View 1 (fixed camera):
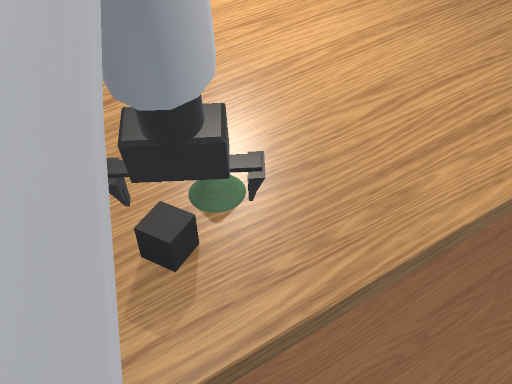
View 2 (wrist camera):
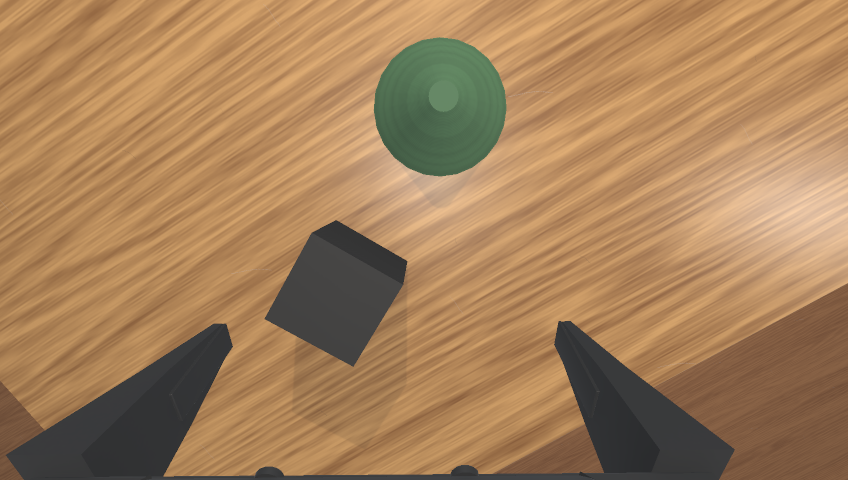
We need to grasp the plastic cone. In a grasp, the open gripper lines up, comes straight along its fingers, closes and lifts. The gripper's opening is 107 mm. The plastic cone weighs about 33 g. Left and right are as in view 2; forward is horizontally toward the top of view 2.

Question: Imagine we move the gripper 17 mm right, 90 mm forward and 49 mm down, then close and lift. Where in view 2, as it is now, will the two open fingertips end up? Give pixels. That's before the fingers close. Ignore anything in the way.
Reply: (311, 81) and (567, 80)

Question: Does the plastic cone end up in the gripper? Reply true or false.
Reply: false

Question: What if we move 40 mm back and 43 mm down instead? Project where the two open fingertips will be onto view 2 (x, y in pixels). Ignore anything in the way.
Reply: (285, 377) and (517, 375)

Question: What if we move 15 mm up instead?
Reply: (203, 356) and (574, 354)

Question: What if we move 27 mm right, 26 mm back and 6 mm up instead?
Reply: (310, 417) and (639, 414)

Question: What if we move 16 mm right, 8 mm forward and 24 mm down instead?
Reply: (300, 289) and (575, 287)
